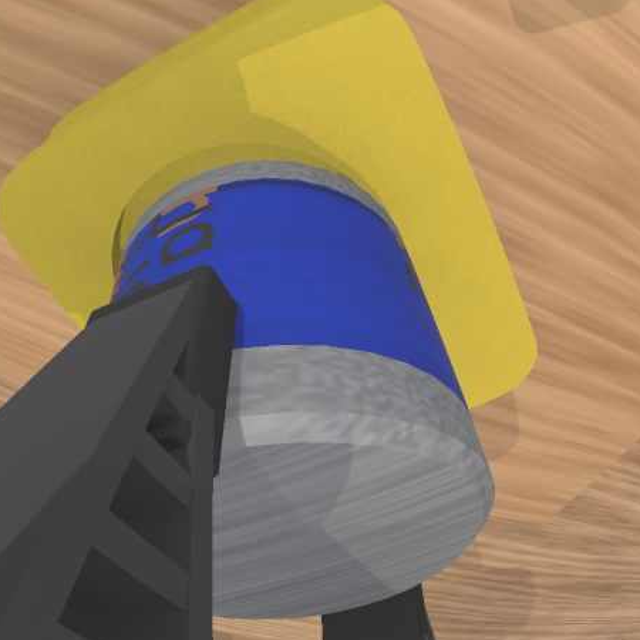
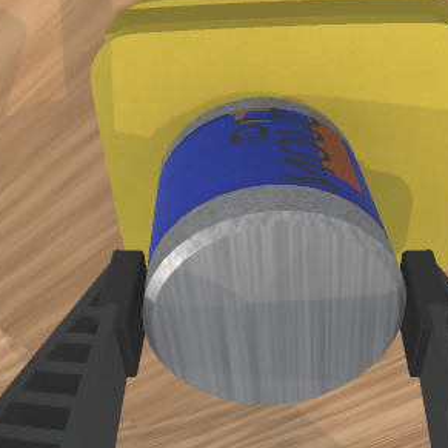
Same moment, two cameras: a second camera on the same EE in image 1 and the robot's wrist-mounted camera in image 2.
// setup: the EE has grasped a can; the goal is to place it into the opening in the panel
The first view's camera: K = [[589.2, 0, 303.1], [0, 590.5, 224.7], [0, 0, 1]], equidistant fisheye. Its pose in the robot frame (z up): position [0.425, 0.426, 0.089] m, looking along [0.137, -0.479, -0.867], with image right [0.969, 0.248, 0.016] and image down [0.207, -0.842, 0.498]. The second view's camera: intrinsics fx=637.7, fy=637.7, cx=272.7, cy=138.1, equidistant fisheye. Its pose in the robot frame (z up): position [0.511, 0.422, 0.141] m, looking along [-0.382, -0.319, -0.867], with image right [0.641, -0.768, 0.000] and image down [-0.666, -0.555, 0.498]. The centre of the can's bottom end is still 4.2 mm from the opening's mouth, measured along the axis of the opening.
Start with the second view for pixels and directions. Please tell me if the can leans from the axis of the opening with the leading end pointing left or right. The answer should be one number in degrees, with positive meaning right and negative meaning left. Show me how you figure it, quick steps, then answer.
Leading end at (259, 186)
50 mm back along its center line: (275, 314)
If it were straight, that would be at (254, 322)
The difference has a component of 20.3 px right
At about 4.91 px/mm, that's 20.3 / 4.91 = 4.1 mm
Its tail end leans asin(4.1 / 50) = 5° that way, so its leading end points left
=> -5
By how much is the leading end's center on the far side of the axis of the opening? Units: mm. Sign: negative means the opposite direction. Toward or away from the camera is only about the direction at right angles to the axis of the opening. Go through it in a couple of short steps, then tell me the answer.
The second view: leading end at (259, 186), opening at (259, 186)
The first view: leading end at (264, 284), opening at (251, 277)
Let g be the gap along the axis, d the offset away from the second view's camera, and s the offset to the right in the second view
s ≈ -0.1 mm
In the second view it looks -0.1 mm out along the axis: 0.56 g + 0.83 d = -0.1
In the first view it looks 2.5 mm across the axis (right is positive): -0.86 d + 0.51 s = 2.5
Solving: g = 4.2 mm, d = -3.0 mm
=> -3.0
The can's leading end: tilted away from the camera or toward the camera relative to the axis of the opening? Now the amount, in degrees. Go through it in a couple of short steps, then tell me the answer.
If it were straight, the can would be seen about 34° from end-on
It's seen about 32° from end-on
Its tail end leans 34 - 32 = 2° toward the camera, so its leading end points away from the camera
=> 2 degrees away
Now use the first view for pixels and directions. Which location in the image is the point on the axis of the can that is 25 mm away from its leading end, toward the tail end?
(271, 385)
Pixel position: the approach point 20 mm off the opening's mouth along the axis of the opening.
(244, 346)
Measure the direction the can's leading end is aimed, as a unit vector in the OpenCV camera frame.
[-0.09, -0.54, 0.83]
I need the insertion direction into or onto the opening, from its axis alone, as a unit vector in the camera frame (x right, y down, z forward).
[-0.02, -0.50, 0.87]
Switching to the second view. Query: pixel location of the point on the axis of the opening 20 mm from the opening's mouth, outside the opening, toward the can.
(257, 231)
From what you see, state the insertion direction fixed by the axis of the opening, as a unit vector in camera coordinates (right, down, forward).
[0.00, -0.50, 0.87]
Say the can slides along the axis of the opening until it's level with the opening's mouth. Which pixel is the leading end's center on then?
(259, 177)
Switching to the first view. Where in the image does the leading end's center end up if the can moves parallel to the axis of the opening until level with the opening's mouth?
(265, 271)
